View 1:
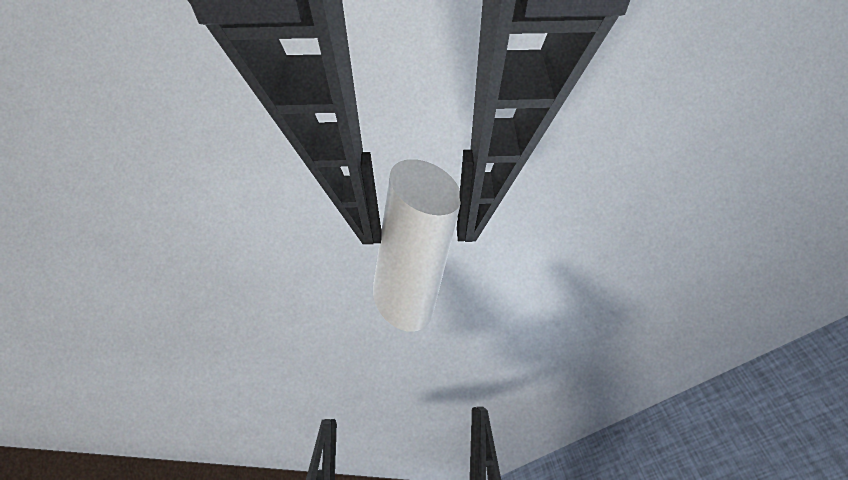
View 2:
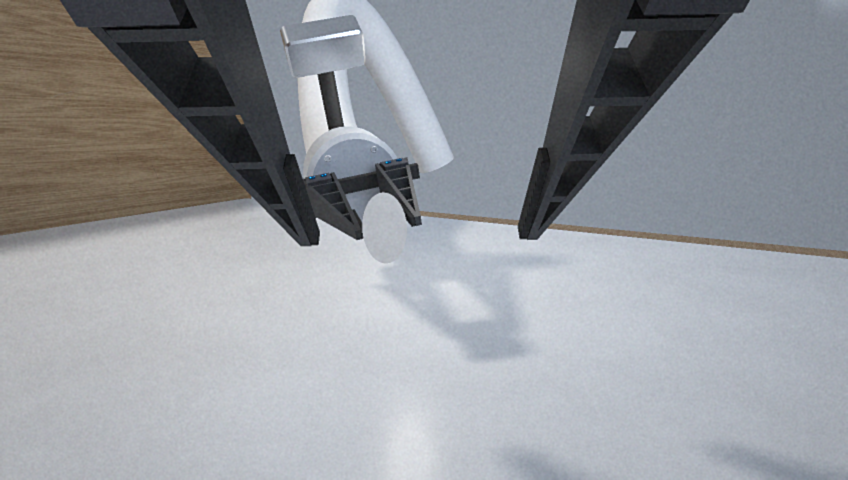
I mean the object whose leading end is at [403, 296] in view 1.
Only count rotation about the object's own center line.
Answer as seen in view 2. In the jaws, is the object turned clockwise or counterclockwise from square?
clockwise
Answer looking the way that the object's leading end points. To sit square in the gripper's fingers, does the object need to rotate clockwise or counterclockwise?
clockwise
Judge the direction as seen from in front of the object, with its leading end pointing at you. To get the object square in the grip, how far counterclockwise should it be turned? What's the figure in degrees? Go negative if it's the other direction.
10
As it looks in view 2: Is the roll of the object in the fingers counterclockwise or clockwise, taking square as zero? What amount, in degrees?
clockwise, 10°
